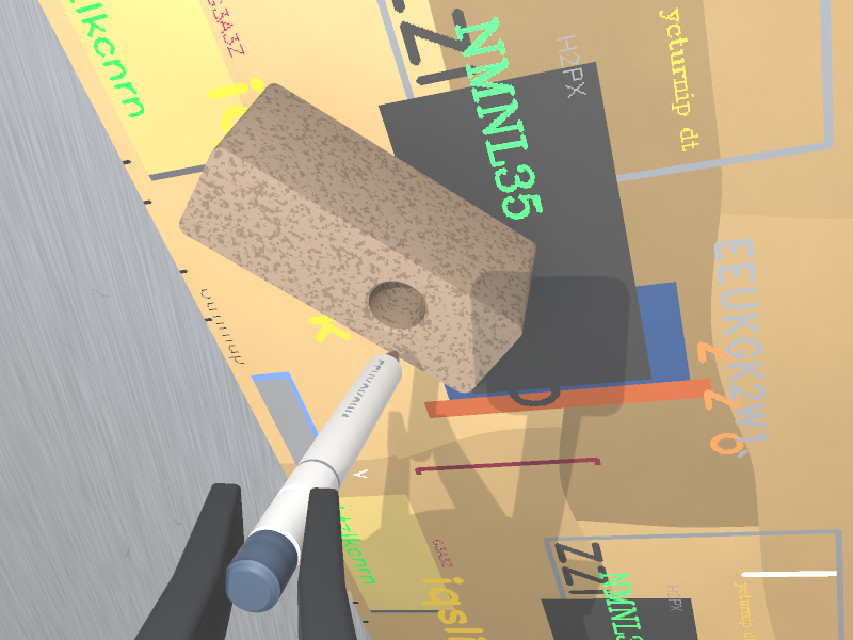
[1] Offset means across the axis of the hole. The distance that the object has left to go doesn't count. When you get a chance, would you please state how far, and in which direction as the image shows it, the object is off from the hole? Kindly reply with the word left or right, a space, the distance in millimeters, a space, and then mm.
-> right 4 mm
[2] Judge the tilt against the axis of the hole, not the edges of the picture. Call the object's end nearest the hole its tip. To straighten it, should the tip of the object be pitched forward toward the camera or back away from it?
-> The tip should be pitched forward toward the camera.
